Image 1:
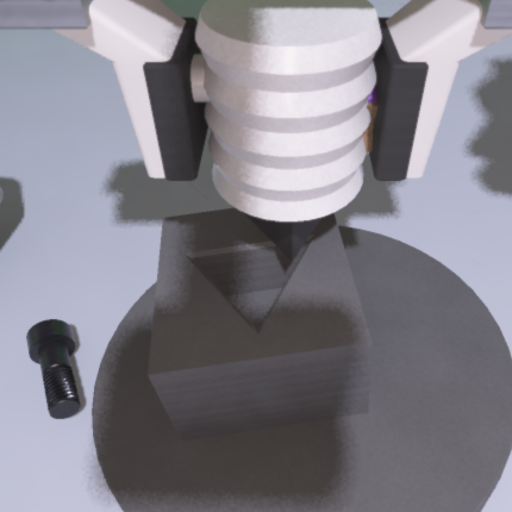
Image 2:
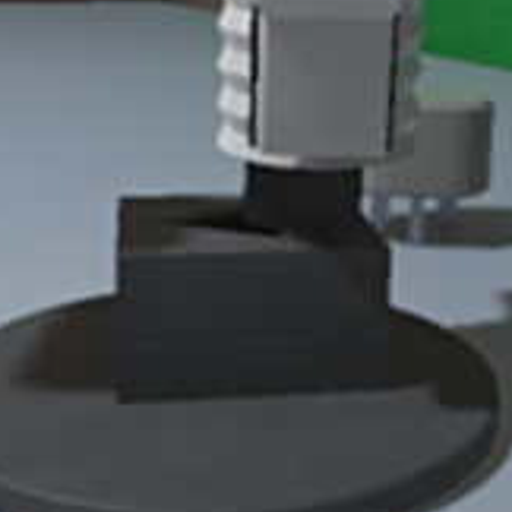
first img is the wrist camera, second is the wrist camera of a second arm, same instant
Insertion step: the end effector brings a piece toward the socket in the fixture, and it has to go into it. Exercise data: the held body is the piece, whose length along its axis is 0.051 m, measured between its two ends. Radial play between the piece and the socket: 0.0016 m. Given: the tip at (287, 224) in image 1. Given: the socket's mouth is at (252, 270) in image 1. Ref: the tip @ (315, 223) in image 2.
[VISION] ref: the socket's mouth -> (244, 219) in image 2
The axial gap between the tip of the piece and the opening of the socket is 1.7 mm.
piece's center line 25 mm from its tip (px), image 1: (287, 136)

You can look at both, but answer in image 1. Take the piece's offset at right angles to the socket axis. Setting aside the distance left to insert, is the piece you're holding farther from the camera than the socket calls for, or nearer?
Farther

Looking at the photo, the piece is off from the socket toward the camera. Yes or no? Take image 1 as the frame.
No
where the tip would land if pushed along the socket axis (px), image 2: (315, 231)
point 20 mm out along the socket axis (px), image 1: (238, 203)
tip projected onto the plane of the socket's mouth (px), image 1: (288, 229)

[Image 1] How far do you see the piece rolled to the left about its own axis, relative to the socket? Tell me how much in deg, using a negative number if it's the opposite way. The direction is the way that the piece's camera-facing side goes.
+2.4

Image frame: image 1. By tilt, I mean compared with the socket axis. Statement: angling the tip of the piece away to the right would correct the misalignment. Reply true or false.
true

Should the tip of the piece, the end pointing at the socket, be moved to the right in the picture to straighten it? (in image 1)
Yes
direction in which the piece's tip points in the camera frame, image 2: [-0.04, 0.96, 0.28]

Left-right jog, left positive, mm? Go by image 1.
10 mm

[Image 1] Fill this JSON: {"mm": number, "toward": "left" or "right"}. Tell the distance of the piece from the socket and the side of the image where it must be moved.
{"mm": 10, "toward": "left"}
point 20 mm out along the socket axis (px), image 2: (245, 123)

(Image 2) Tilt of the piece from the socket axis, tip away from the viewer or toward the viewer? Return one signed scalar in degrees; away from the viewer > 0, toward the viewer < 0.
+5.1

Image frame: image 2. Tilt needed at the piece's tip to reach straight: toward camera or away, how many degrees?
Toward, 5.1°
